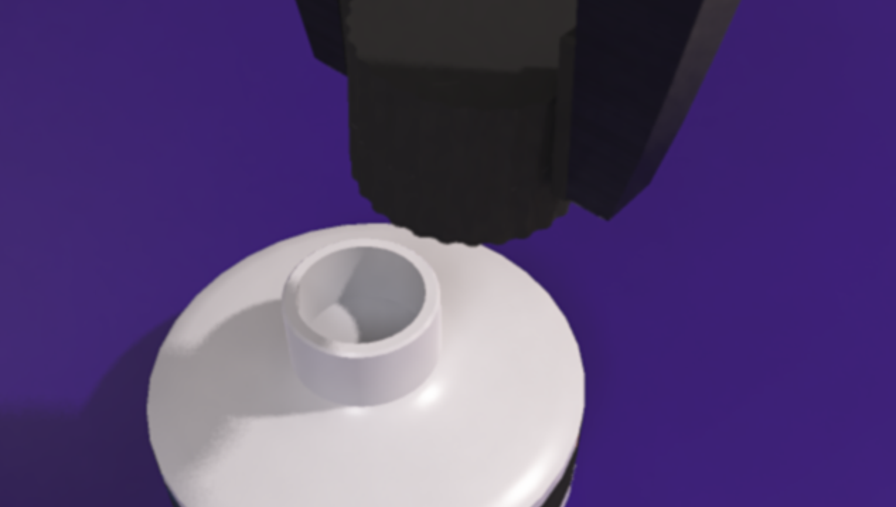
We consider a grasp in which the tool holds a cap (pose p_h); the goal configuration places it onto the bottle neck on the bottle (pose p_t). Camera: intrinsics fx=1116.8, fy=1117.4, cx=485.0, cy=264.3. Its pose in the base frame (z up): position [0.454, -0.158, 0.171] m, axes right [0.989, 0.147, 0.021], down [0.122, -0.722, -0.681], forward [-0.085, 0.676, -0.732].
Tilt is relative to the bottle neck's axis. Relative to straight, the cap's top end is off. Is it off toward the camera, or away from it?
toward

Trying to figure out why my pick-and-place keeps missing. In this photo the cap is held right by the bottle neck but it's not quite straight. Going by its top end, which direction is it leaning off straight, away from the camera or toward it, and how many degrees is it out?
Toward the camera, 2°
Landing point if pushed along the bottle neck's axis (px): (465, 346)

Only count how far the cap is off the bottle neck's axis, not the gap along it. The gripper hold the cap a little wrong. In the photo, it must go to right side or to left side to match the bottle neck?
Left side

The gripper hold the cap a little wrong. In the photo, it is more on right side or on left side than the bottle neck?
Right side

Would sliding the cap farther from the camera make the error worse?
No

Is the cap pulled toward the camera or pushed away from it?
pulled

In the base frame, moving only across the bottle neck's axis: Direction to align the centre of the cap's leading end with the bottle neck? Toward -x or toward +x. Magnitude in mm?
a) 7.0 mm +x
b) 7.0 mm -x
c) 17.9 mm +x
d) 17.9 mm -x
d
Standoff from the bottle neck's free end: 37.4 mm
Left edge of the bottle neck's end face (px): (284, 296)
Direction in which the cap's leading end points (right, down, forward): [-0.07, 0.66, 0.75]
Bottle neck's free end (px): (360, 293)

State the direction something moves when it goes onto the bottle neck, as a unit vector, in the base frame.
[0.00, 0.00, -1.00]

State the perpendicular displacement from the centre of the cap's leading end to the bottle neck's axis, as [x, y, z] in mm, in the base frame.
[-17.9, 7.8, 0.0]
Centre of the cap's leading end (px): (468, 159)
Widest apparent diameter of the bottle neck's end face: 153 px
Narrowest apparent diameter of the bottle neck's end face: 113 px

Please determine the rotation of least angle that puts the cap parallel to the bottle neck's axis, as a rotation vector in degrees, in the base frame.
[-1, -3, 0]

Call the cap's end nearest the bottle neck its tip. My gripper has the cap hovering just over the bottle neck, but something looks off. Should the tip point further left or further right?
Further right.

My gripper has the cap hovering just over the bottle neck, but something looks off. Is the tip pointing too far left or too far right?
Too far left.
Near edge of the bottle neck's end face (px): (361, 352)
